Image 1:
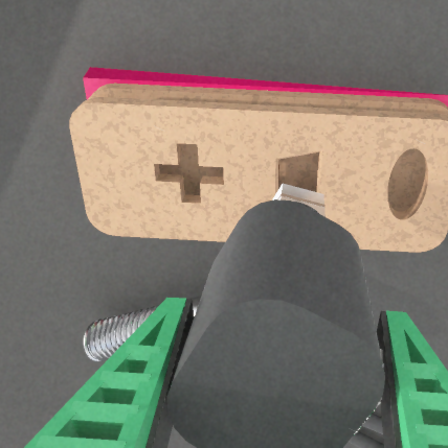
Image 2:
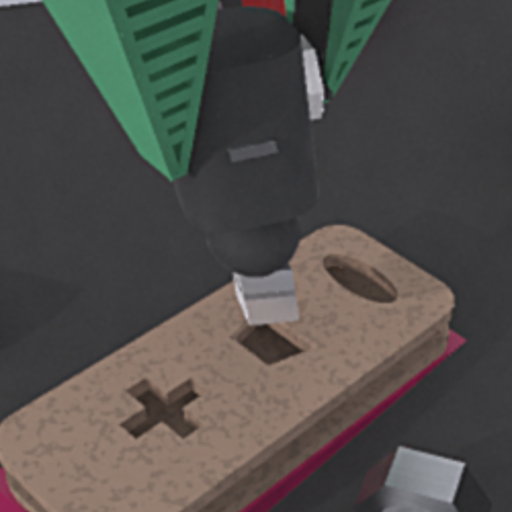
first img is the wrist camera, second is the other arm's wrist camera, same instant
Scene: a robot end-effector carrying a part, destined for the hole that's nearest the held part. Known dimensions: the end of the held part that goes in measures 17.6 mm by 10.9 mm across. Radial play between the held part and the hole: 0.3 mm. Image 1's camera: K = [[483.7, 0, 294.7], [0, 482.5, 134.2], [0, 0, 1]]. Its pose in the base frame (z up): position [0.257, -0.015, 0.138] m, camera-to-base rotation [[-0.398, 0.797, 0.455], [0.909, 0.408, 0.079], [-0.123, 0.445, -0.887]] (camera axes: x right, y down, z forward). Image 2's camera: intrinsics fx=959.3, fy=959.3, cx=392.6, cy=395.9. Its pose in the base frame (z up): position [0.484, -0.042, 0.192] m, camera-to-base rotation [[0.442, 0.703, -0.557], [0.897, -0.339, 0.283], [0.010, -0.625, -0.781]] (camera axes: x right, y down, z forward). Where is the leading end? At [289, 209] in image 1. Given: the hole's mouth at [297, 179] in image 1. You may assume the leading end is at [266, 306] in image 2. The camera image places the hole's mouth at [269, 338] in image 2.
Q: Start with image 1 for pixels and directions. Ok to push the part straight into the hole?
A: Not yet. Swing the part's back end 10° farther from the camera, pivoting on its leading end. Turn it 28° counterclockwise, as seen from its back end. Move the part 1.8 mm right and 1.6 mm closer to the camera. Then push it straight in.
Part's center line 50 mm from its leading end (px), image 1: [278, 338]
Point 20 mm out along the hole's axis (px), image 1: [295, 221]
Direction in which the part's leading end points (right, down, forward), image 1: [0.03, -0.30, 0.95]
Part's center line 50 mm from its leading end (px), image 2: [230, 98]
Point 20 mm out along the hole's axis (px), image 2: [266, 274]
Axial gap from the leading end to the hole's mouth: 12.5 mm
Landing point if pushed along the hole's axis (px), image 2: [268, 344]
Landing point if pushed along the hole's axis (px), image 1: [291, 184]

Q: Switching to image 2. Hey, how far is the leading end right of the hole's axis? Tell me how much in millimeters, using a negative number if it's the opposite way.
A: -0.3
